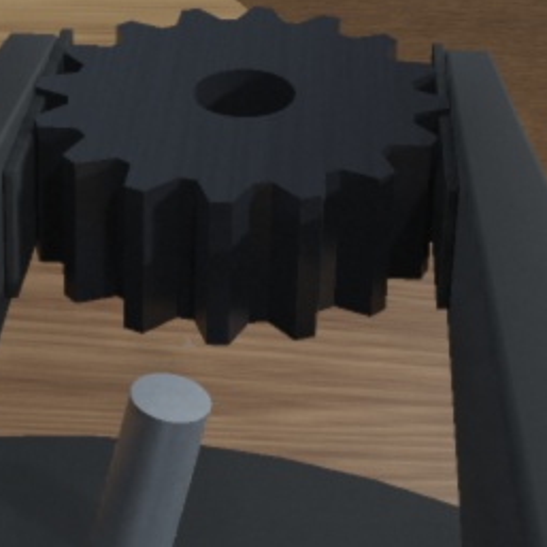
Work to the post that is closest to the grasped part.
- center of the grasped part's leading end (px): (240, 222)
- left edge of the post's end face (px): (131, 387)
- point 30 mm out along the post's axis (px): (251, 102)
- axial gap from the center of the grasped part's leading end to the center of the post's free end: 0.0206 m
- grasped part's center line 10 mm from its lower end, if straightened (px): (268, 118)
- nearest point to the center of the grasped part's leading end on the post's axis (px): (225, 197)
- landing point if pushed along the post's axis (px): (184, 426)
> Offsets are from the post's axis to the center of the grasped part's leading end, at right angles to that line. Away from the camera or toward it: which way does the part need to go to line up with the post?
away
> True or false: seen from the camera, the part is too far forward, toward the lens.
True
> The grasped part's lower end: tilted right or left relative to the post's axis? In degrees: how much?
12° right
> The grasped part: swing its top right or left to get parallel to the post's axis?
right
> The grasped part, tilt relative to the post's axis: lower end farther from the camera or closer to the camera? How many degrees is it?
7° farther
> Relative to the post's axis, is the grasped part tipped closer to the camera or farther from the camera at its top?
closer
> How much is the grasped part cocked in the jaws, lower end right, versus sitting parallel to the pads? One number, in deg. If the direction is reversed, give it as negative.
0
